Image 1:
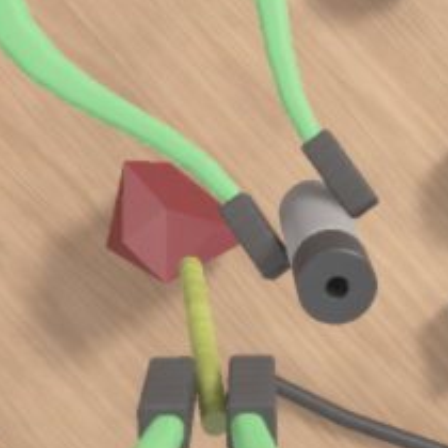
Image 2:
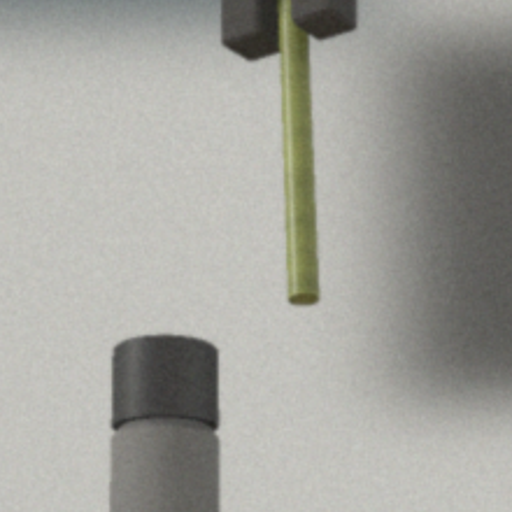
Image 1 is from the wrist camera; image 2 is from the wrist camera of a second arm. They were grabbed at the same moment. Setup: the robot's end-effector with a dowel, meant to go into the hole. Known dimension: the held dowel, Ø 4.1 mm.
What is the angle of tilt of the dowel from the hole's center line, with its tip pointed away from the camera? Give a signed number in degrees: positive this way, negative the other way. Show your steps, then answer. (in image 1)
Tip at (190, 266)
50 mm back along its center line: (215, 420)
If it were straight, that would be at (191, 396)
The difference has a component of 29.1 px further from the camera
At about 6.5 px/mm, that's 29.1 / 6.5 = 4.5 mm
Its back end leans asin(4.5 / 50) = 5° that way, so its tip points nearer to the camera
So: -5

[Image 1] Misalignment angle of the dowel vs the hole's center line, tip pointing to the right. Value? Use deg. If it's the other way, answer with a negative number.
-3

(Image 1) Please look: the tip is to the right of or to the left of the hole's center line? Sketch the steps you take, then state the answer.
Tip at (190, 266), hole at (337, 287)
Gap along the axis ≈ 0.4 mm
Pushed straight in, it lands at (190, 266)
Its miss has a component of 141.2 px to the left
Scale that way ≈ 5.52 px/mm
Offset = 141.2 / 5.52 = 25.6 mm
So: left

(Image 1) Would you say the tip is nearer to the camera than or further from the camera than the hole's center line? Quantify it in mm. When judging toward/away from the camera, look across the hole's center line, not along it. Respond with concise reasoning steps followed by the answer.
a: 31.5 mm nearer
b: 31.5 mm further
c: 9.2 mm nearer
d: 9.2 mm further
Image 1: tip at (190, 266), hole at (337, 287)
Image 2: tip at (303, 299), hole at (165, 349)
Let g be the gap along the axis, d the offset away from image 1's camera, and s the offset to the right in image 1
s ≈ -25.6 mm
In image 1 it looks -11.8 mm out along the axis: 0.39 g + 0.91 d + 0.14 s = -11.8
In image 2 it looks 6.4 mm out along the axis: 0.96 g - 0.25 d - 0.15 s = 6.4
Solving: g = 0.3 mm, d = -9.2 mm
So: c
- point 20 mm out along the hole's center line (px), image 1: (352, 332)
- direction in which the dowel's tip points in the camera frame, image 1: [-0.16, -0.39, 0.91]
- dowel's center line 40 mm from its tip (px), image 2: (294, 35)
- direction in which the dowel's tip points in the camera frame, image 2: [0.02, 0.93, -0.37]
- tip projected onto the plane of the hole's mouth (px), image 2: (303, 302)

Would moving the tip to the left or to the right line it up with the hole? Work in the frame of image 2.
left
